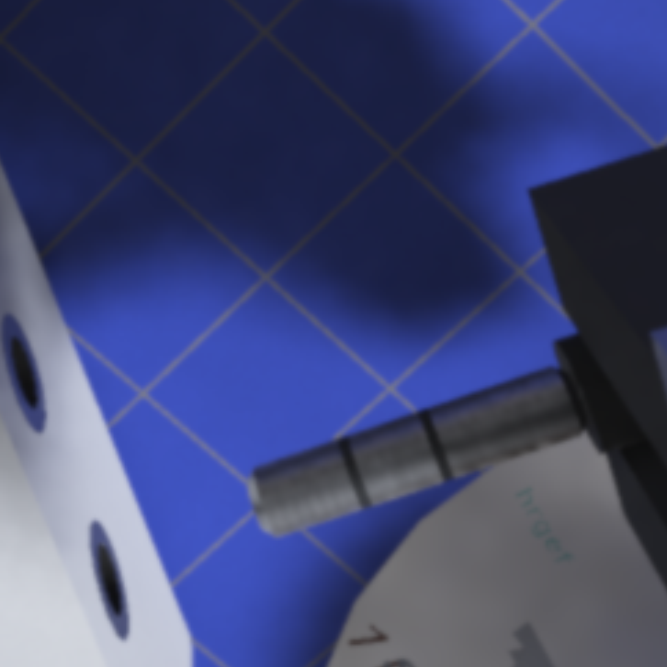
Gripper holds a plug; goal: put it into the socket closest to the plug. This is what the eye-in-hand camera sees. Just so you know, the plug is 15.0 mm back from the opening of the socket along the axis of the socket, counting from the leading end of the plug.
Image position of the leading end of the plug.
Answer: (255,505)

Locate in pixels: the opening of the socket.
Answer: (109,579)

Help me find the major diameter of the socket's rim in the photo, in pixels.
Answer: 76

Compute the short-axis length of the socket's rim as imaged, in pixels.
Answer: 16

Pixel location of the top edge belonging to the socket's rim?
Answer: (100,542)

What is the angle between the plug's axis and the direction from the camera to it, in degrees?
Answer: 83

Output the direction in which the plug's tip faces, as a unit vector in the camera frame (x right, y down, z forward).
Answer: [-0.93, 0.35, 0.10]

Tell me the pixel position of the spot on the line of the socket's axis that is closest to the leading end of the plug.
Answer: (265,532)

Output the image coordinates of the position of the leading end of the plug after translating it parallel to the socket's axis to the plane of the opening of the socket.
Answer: (98,552)

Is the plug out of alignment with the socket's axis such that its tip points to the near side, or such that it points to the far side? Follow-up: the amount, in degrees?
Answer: 1° to the far side

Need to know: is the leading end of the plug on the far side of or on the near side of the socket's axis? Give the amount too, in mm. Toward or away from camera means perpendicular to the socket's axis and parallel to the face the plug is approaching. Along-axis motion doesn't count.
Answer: 1.7 mm to the near side

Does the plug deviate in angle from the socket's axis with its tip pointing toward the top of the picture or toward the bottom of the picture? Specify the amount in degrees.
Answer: 2° down

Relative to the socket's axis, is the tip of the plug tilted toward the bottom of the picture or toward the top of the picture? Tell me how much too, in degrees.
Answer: 2° down
